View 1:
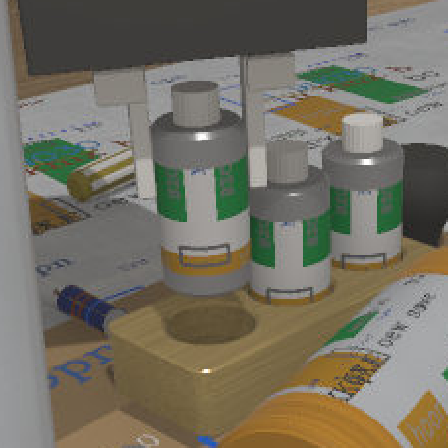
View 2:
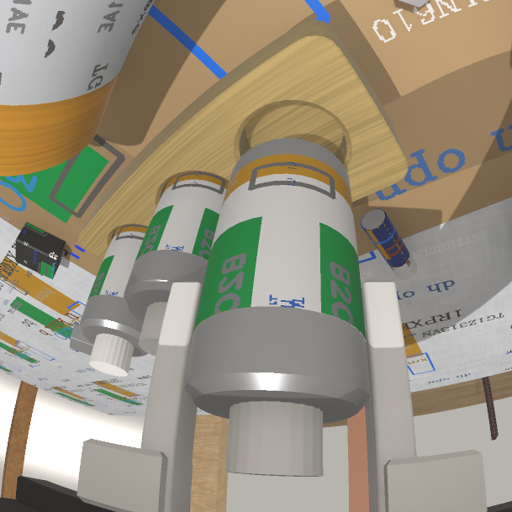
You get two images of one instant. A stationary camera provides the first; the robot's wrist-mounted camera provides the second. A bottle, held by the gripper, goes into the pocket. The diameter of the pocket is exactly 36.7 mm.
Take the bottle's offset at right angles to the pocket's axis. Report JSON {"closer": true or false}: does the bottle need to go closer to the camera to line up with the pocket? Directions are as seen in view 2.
{"closer": false}
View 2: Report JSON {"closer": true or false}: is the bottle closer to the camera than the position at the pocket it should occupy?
{"closer": true}
